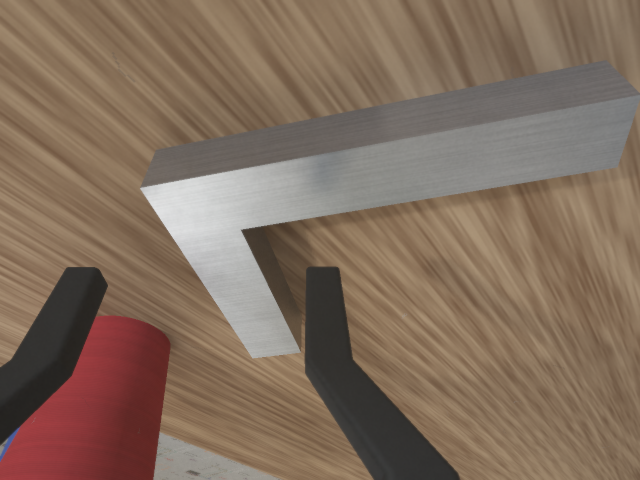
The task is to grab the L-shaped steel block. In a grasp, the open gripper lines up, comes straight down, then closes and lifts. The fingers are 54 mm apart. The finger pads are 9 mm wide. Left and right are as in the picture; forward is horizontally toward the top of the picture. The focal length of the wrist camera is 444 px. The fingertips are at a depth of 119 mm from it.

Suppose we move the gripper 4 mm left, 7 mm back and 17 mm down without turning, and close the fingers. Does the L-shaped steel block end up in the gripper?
No
